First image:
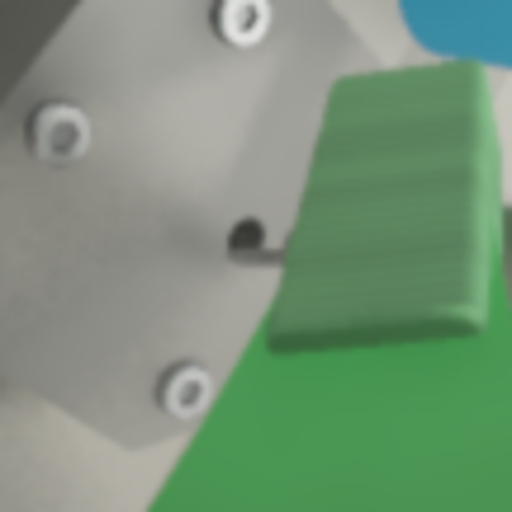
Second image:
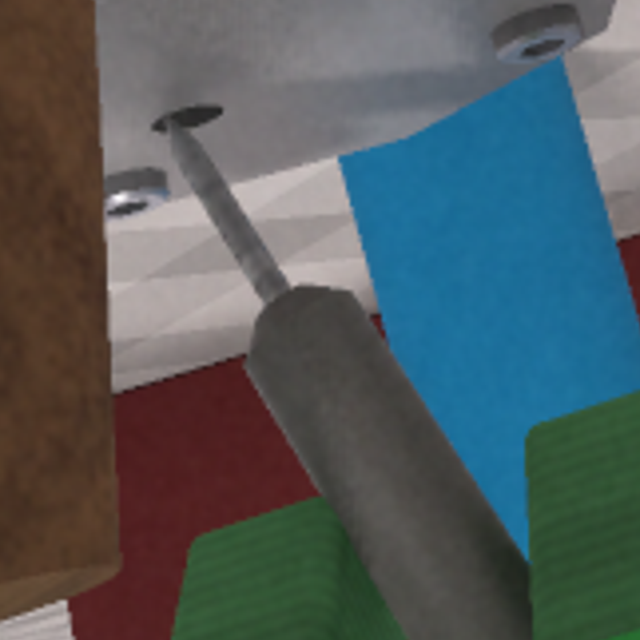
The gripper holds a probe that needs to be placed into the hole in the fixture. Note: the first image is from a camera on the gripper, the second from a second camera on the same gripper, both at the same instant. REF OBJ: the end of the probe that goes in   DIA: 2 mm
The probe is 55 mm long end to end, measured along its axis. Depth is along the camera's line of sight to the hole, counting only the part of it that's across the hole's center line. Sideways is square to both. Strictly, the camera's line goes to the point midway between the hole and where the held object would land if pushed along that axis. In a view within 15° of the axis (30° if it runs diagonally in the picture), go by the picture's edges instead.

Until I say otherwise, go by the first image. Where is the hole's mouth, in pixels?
(246, 239)

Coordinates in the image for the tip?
(226, 257)

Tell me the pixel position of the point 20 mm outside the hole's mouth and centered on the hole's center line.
(381, 296)

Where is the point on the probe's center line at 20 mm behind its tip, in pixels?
(335, 258)

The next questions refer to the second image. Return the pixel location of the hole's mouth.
(187, 118)

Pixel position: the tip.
(164, 115)

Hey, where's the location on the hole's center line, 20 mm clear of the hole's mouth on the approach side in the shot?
(252, 418)

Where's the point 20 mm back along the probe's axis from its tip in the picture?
(324, 369)

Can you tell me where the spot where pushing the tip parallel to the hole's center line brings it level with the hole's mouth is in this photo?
(163, 112)

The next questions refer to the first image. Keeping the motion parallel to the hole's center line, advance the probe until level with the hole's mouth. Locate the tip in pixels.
(225, 257)

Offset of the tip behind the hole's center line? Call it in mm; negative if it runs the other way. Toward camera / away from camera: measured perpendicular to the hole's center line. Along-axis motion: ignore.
-1.6

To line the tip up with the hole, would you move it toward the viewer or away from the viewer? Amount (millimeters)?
1.6 mm away

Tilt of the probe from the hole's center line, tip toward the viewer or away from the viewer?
Away

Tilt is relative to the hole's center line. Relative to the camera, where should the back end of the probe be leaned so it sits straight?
Away from the camera

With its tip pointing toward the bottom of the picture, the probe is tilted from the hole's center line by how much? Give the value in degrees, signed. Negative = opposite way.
+12

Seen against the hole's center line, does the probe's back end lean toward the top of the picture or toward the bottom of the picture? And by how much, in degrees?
12° up

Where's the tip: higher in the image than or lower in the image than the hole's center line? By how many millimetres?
2.7 mm lower
